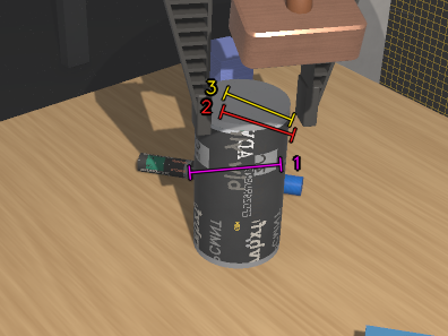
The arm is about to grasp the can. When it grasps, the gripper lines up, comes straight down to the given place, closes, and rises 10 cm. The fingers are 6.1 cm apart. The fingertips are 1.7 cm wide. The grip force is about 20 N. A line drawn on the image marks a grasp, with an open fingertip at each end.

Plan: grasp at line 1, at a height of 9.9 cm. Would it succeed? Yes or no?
No
